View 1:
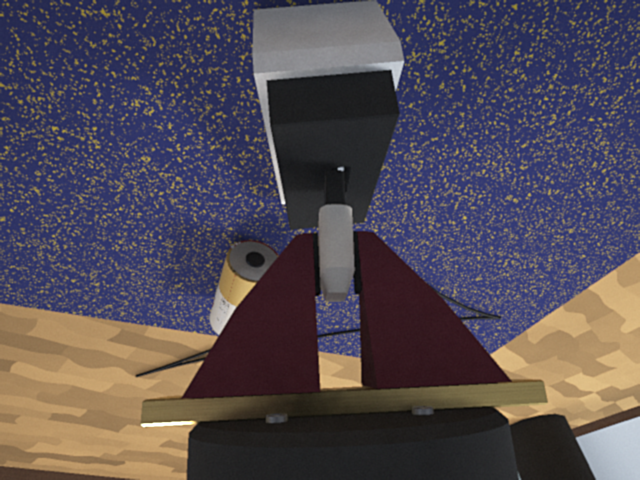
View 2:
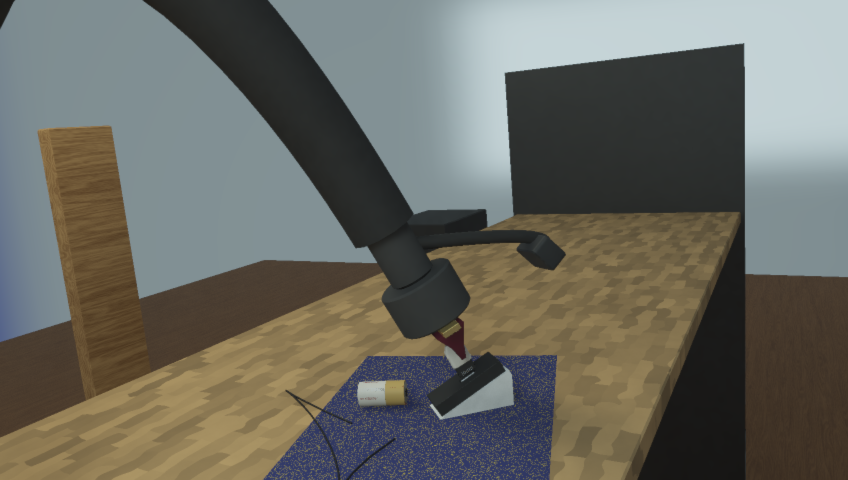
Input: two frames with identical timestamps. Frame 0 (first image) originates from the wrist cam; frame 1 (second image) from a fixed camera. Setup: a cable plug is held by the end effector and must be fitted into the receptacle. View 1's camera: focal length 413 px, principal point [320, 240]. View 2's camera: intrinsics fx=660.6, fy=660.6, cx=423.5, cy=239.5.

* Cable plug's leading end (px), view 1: [333, 185]
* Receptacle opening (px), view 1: [339, 181]
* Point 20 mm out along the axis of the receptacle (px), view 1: [347, 238]
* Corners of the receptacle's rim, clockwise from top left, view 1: [331, 167], [351, 165], [346, 192], [329, 194]
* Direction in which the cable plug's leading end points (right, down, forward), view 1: [-0.01, -0.94, 0.33]
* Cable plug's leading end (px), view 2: [467, 371]
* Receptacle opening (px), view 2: [467, 376]
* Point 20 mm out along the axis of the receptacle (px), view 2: [458, 361]
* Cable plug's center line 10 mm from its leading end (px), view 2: [463, 363]
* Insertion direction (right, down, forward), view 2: [0.50, 0.83, 0.26]
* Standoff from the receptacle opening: 2 mm
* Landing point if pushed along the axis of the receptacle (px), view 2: [468, 373]
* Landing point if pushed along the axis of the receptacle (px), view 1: [332, 178]
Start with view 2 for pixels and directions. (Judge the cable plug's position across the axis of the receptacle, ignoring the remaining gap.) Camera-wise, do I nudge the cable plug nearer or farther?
nearer
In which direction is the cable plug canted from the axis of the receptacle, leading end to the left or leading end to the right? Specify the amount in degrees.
2 deg left
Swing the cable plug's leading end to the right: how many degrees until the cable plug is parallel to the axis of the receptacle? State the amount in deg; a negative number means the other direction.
2
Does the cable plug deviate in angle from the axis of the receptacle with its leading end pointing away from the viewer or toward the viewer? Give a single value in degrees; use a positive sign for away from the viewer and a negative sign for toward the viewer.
-6
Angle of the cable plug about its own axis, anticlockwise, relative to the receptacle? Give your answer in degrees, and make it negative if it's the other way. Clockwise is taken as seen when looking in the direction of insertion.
-1
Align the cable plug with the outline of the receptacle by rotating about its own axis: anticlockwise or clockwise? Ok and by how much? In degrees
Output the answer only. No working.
1 deg anticlockwise
